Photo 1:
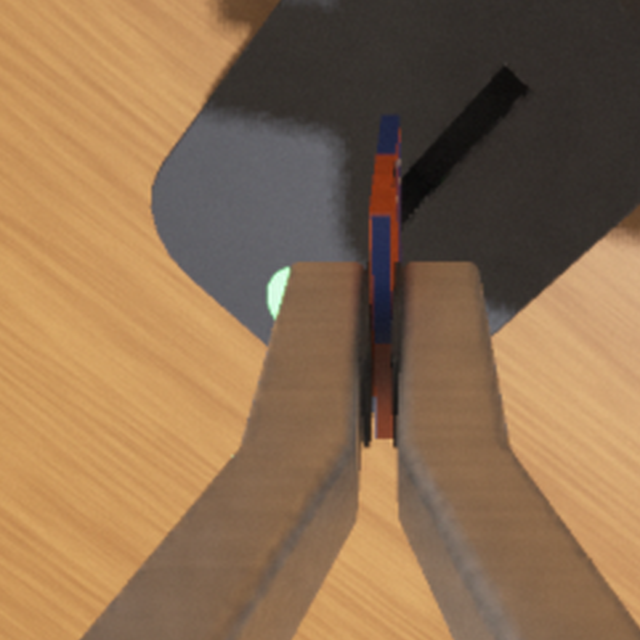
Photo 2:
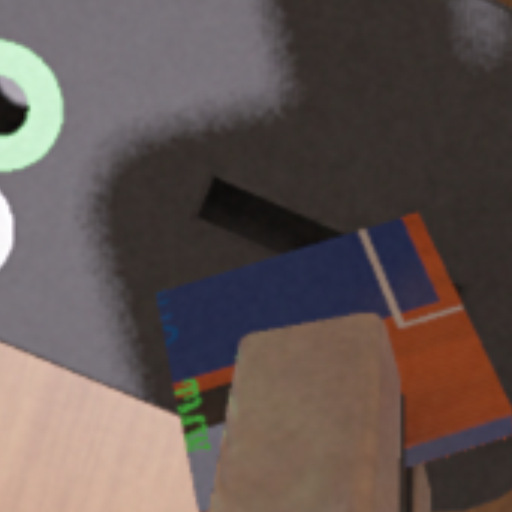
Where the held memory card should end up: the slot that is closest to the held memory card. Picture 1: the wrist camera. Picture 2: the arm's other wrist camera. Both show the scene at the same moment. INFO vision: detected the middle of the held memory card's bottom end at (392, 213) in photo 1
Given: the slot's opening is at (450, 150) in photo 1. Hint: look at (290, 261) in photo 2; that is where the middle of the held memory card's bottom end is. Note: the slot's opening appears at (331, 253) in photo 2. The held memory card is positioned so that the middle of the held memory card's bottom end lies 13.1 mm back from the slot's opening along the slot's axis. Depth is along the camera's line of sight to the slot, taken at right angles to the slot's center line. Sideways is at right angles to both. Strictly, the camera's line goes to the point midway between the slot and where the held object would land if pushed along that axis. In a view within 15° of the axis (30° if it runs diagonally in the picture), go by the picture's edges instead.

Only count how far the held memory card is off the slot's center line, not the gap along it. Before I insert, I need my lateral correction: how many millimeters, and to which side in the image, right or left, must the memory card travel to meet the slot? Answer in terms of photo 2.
3.7 mm, right
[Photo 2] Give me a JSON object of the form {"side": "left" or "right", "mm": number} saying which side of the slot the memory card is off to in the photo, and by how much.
{"side": "left", "mm": 3.7}
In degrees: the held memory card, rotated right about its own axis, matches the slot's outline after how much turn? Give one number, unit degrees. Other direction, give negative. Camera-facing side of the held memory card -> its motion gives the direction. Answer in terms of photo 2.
40
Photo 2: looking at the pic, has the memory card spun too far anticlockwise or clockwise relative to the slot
anticlockwise
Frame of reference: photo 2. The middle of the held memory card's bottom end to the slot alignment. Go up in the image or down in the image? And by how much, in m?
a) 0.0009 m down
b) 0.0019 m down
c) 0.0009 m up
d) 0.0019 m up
b
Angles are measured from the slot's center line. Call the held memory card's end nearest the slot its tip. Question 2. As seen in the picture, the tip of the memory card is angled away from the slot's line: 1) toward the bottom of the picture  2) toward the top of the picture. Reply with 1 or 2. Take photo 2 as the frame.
2
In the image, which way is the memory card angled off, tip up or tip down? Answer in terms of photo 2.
Tip up
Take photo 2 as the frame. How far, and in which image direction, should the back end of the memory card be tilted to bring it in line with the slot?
10° to the left
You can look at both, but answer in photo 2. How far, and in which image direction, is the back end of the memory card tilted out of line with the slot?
10° to the right
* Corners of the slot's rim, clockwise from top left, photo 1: (503, 66), (529, 91), (402, 225), (377, 203)
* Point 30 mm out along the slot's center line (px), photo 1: (358, 257)
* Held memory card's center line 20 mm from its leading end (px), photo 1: (386, 281)
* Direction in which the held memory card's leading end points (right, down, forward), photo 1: [0.00, -0.46, 0.89]
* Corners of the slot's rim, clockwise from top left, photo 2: (213, 176), (464, 288), (445, 328), (196, 218)
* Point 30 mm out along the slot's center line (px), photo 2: (332, 328)
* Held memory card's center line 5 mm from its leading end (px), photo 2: (299, 289)
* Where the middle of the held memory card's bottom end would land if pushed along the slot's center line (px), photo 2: (292, 234)
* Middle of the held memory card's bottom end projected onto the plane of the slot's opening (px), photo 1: (429, 170)
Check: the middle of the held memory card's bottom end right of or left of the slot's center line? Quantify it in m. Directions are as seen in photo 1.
0.0004 m left
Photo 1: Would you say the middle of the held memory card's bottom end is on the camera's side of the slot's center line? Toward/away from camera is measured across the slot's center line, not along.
No
